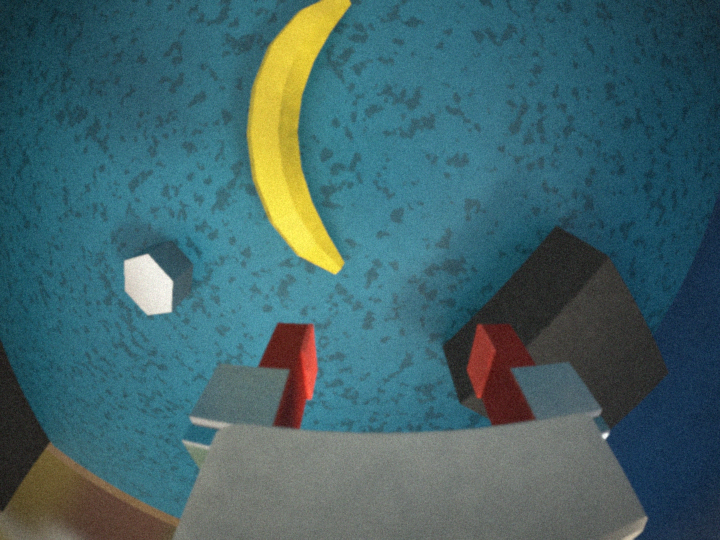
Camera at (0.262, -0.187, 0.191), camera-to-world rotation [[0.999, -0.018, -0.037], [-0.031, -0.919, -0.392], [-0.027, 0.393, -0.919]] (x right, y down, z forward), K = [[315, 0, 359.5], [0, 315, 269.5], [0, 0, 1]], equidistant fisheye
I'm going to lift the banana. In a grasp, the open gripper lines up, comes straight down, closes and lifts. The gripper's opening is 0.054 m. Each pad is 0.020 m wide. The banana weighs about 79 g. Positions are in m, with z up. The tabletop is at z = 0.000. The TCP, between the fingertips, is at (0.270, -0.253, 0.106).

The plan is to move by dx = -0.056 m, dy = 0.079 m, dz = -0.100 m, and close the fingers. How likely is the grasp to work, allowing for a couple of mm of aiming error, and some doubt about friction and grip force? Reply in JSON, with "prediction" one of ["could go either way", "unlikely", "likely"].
{"prediction": "likely"}
